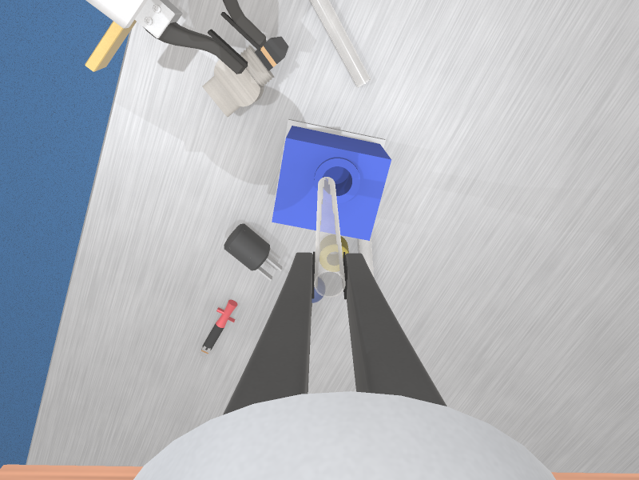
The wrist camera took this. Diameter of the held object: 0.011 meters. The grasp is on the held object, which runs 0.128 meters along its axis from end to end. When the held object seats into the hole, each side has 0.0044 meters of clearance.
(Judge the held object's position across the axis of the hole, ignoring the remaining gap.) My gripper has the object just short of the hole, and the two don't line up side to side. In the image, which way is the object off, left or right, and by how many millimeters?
Left, 7 mm
